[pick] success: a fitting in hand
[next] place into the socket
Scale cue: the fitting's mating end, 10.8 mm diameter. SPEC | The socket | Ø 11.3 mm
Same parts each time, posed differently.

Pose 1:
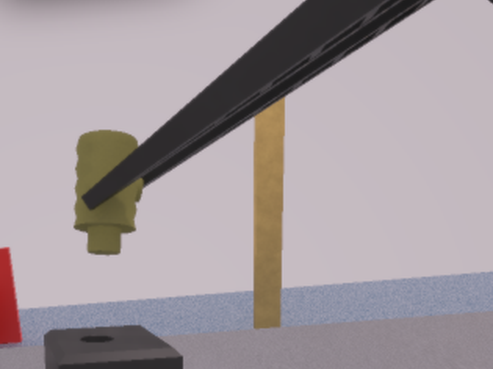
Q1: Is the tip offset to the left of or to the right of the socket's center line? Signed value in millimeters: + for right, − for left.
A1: 3
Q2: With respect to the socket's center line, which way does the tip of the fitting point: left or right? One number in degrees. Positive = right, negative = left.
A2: -3
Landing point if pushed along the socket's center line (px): [105, 338]
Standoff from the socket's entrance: 28 mm

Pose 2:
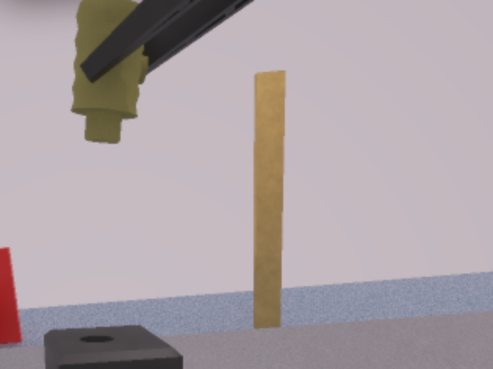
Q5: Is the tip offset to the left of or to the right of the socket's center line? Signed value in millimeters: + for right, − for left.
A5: 3
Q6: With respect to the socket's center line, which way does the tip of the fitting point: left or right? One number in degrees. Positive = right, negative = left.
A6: -6
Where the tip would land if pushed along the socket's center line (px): [105, 339]
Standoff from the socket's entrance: 61 mm

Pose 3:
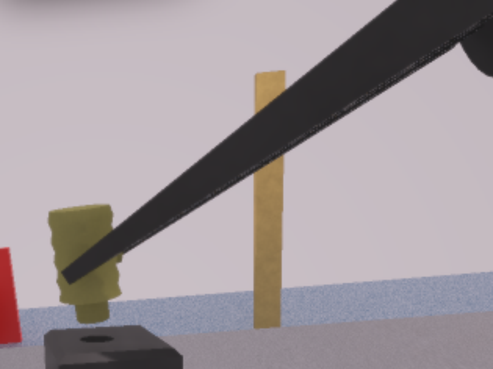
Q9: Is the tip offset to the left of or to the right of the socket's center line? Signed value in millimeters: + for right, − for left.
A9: -1
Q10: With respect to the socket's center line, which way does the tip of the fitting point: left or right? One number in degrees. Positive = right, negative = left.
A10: 6
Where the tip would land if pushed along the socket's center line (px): [93, 341]
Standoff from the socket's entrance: 7 mm

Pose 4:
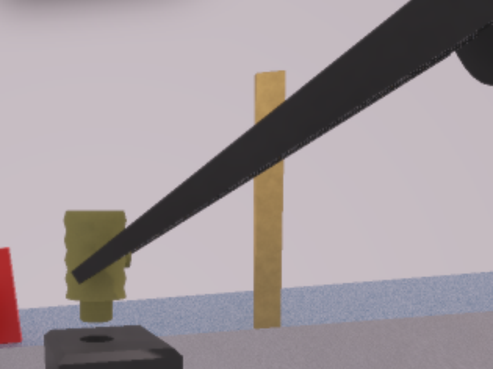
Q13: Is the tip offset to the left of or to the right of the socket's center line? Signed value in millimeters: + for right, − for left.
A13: 0
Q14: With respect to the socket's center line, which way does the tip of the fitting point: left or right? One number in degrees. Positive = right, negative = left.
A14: 0
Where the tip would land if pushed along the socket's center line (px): [96, 338]
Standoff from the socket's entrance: 6 mm

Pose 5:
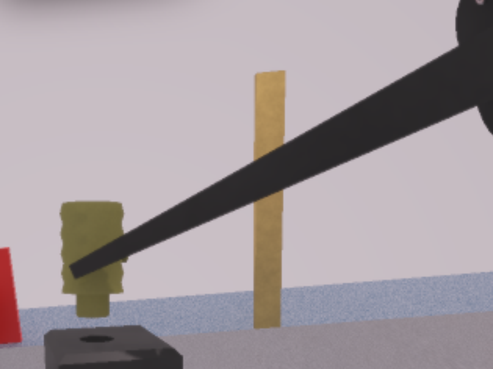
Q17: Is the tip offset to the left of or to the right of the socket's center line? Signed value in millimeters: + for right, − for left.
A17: -1
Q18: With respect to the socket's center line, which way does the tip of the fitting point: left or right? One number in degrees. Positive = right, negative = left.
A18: -1
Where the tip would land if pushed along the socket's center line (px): [93, 341]
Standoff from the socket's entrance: 8 mm

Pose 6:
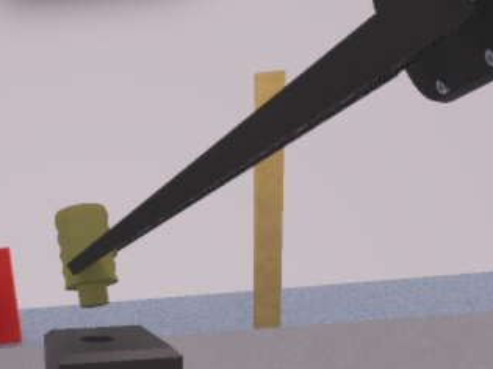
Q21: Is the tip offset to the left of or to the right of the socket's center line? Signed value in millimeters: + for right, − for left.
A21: 0
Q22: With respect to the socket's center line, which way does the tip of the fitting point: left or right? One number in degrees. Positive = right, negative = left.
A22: 8
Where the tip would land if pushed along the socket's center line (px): [95, 327]
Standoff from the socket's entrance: 8 mm

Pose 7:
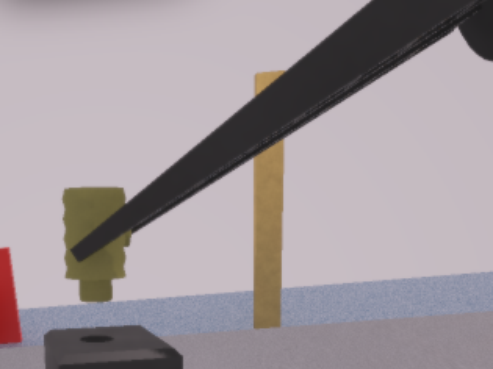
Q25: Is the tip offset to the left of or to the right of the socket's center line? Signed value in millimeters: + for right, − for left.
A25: 0
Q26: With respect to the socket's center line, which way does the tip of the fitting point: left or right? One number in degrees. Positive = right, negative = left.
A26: 0
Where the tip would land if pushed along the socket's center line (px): [96, 338]
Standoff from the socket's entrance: 13 mm

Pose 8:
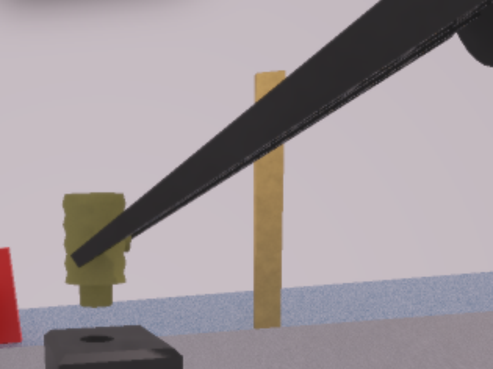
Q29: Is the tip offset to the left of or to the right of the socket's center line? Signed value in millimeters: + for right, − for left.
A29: 0
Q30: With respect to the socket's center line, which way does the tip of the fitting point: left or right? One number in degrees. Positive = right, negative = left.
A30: 0
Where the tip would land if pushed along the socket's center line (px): [96, 338]
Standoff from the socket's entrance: 11 mm
